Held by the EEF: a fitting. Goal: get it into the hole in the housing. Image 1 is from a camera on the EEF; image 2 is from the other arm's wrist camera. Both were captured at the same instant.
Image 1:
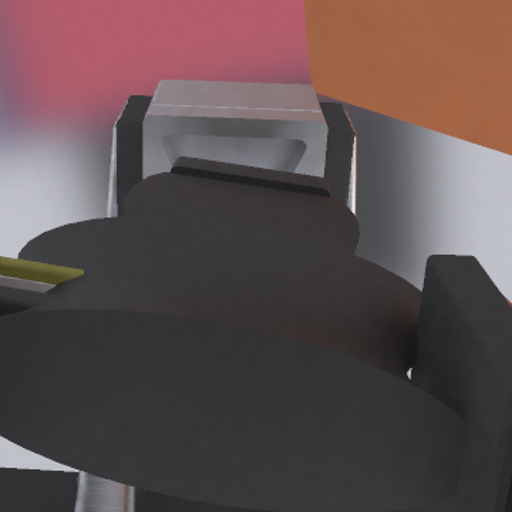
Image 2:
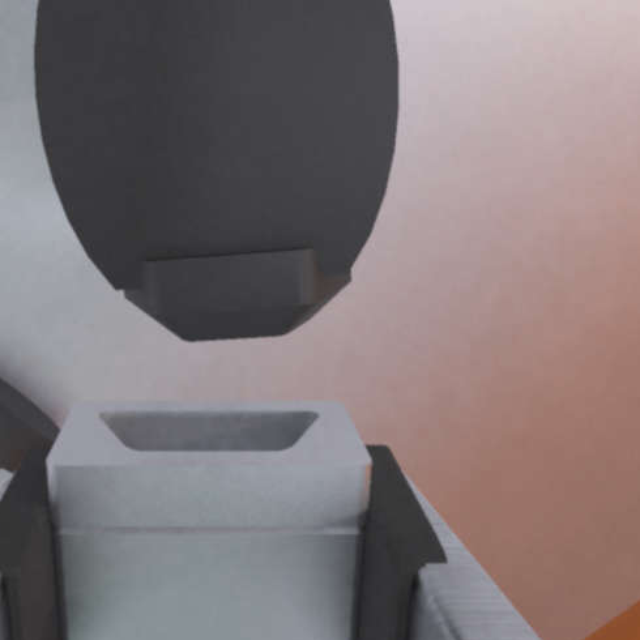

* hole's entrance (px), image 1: (232, 169)
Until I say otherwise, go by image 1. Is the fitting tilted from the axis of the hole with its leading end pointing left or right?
right
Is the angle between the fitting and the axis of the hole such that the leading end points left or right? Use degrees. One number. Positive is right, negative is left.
5
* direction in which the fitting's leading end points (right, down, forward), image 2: [0.09, 0.94, 0.32]
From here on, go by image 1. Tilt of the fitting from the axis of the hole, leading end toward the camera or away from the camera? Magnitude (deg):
0°
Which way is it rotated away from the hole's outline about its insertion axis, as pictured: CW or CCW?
CW
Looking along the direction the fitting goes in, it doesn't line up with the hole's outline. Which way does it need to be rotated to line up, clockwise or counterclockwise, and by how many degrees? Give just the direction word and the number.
counterclockwise 5
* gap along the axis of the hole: 11.6 mm
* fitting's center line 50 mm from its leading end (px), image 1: (216, 338)
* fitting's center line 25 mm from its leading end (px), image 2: (216, 82)
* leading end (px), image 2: (236, 330)
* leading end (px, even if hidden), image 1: (249, 192)
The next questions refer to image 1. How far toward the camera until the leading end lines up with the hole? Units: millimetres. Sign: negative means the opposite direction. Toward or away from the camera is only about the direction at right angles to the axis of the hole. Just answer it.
0.3
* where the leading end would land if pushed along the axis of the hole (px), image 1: (248, 171)
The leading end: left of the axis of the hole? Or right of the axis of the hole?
right
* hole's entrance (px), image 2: (208, 429)
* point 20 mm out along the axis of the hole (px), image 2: (208, 252)
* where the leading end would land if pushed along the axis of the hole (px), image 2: (235, 430)
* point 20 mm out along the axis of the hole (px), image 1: (231, 208)
